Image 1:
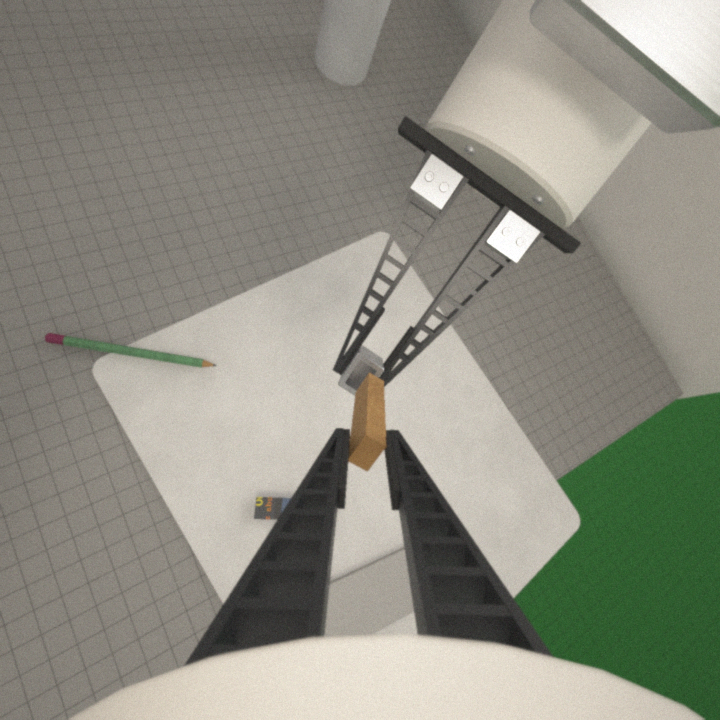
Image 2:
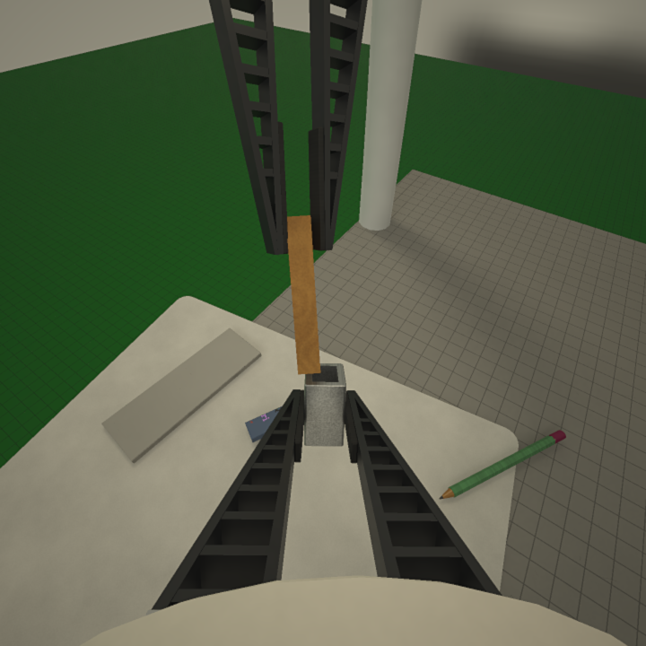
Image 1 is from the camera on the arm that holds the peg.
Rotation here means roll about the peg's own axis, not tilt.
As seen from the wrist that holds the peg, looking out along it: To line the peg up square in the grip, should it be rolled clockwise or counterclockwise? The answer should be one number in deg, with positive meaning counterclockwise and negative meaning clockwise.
30
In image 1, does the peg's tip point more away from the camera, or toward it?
Away
